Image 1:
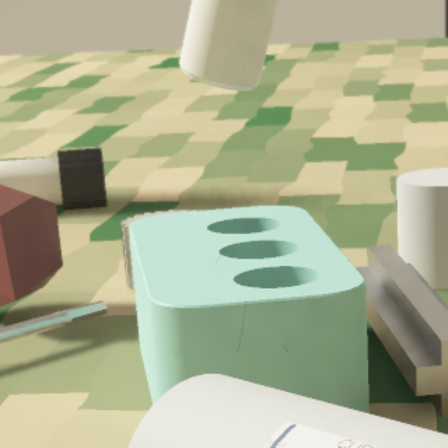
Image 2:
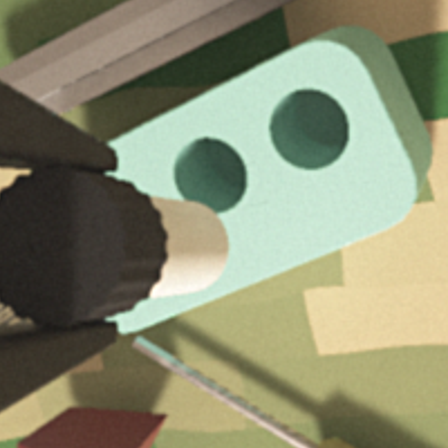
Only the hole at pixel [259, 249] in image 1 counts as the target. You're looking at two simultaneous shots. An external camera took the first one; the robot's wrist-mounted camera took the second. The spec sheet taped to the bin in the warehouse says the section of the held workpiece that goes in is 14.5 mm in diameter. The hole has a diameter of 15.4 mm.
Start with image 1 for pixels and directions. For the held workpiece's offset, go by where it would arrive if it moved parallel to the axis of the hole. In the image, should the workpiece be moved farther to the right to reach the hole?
Yes
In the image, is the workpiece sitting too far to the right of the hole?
No
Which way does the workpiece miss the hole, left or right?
left
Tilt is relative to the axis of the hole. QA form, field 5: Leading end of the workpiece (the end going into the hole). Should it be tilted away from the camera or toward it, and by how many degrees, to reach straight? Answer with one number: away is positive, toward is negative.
-8°
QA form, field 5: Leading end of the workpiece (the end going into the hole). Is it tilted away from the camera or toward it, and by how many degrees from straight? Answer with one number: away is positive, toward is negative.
8°
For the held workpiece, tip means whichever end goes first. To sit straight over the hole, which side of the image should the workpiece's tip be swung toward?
Right
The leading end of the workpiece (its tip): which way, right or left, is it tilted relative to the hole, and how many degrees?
Left, 17°
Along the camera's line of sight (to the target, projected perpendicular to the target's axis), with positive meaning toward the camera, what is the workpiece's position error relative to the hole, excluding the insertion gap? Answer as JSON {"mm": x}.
{"mm": 6}
